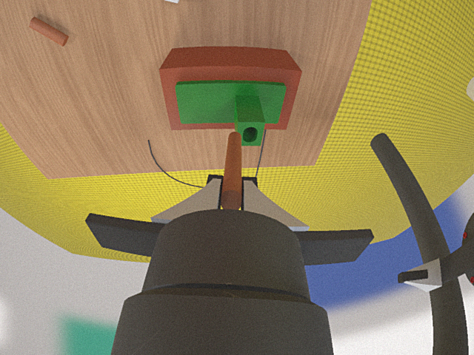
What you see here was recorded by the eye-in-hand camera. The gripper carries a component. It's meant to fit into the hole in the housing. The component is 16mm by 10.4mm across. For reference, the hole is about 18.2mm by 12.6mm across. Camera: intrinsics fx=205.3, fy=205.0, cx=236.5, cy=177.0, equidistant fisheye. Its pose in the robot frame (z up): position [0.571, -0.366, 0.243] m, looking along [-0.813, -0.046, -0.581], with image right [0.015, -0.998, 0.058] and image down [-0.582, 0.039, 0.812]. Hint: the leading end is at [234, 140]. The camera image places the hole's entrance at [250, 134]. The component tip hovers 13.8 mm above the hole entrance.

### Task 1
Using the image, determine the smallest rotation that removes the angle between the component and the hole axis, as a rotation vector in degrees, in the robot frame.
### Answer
[5, -17, 0]
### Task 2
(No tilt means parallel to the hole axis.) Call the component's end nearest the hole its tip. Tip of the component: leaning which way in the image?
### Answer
Right
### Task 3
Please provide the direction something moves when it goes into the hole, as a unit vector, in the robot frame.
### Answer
[0.00, 0.00, -1.00]
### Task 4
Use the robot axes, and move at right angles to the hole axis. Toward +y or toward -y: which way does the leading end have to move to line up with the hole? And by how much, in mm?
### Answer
-y, 14 mm
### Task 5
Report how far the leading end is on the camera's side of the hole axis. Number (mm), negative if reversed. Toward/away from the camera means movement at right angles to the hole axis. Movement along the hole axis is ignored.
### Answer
9
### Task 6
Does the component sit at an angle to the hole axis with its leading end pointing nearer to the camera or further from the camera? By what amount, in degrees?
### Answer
Further, 18°
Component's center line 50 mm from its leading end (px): [232, 179]
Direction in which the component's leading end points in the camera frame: [0.02, -0.60, 0.80]
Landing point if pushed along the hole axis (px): [233, 129]
